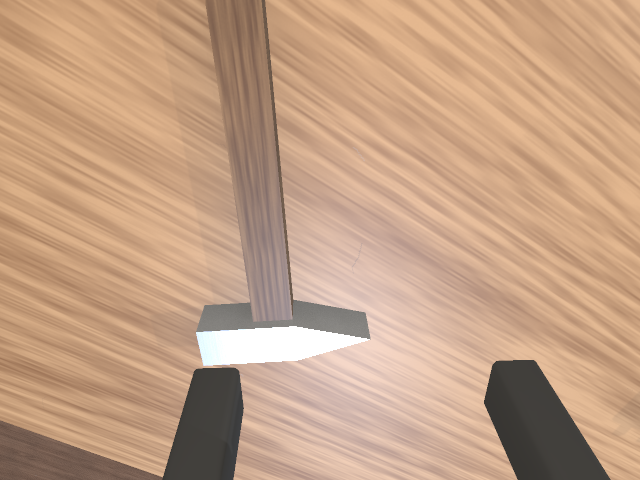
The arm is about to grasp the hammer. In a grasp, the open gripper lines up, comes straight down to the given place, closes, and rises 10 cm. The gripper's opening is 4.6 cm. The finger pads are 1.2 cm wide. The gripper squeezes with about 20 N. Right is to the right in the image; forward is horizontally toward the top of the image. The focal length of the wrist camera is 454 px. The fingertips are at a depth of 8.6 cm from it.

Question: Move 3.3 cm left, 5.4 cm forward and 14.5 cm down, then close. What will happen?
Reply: It swings in the fingers, since they grip too far from its center of mass.

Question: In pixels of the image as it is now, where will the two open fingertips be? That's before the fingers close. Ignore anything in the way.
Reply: (194, 24) and (306, 23)
